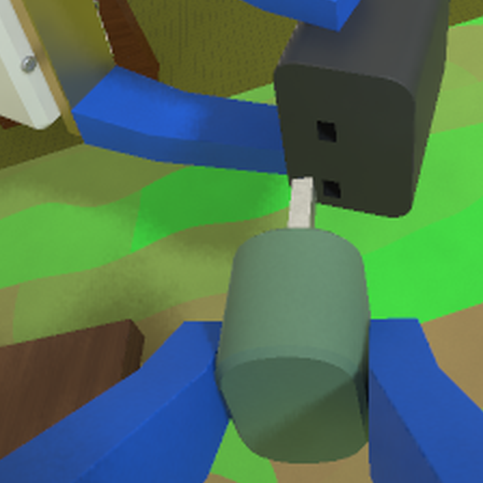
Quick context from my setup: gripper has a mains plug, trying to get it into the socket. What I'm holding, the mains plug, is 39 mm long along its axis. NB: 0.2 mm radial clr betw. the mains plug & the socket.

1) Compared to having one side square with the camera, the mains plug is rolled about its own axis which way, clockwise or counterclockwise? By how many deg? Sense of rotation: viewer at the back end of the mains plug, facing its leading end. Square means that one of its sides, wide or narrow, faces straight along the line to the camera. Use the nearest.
10° counterclockwise
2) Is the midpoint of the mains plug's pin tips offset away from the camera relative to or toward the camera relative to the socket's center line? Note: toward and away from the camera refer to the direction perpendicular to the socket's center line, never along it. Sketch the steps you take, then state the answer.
Leading end at (311, 219), socket at (329, 161)
Gap along the axis ≈ 20.8 mm
Pushed straight in, it lands at (338, 144)
Its miss has a component of 19.2 px toward the camera
Scale that way ≈ 2.54 px/mm
Offset = 19.2 / 2.54 = 7.6 mm
=> Toward
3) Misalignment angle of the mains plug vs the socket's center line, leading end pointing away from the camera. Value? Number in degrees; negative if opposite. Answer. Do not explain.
6
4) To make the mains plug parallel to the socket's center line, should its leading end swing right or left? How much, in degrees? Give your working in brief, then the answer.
Leading end at (311, 219)
30 mm back along its center line: (301, 360)
If it were straight, that would be at (261, 359)
The difference has a component of 37.1 px right
At about 5.56 px/mm, that's 37.1 / 5.56 = 6.7 mm
Its back end leans asin(6.7 / 30) = 13° that way, so its leading end points left
=> 13° right
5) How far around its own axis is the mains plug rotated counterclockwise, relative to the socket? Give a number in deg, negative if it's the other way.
4
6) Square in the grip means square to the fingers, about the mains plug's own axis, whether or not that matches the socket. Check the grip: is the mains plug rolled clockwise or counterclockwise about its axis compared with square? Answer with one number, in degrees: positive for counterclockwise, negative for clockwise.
4
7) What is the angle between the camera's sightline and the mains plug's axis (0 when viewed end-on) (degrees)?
54
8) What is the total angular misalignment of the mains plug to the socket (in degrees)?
14
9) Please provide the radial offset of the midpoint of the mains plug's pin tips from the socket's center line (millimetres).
7.6
